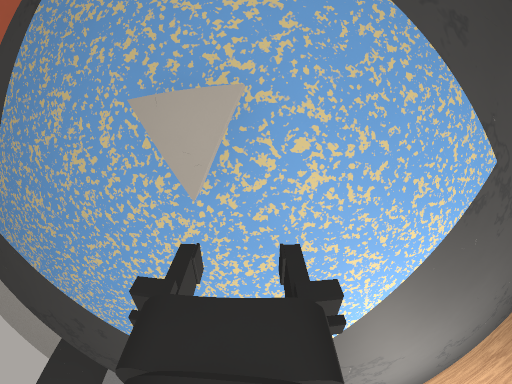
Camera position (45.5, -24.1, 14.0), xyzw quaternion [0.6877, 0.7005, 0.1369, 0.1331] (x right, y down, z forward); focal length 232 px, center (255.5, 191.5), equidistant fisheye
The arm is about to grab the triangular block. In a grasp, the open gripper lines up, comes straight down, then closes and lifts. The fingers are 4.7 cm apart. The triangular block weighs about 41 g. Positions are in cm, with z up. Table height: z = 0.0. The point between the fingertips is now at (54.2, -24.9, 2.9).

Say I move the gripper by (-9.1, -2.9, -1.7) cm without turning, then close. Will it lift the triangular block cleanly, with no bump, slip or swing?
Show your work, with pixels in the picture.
Open fingertips: (150, 101) and (231, 94)
Their height above the table: 1.2 cm
Way in: a finger hits the triangular block at (141, 120).
Answer: No.

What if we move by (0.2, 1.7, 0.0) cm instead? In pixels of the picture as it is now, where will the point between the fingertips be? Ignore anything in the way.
(268, 260)

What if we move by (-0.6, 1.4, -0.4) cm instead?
(264, 244)

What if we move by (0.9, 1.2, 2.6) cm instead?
(261, 300)

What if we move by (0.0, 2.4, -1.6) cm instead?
(277, 242)
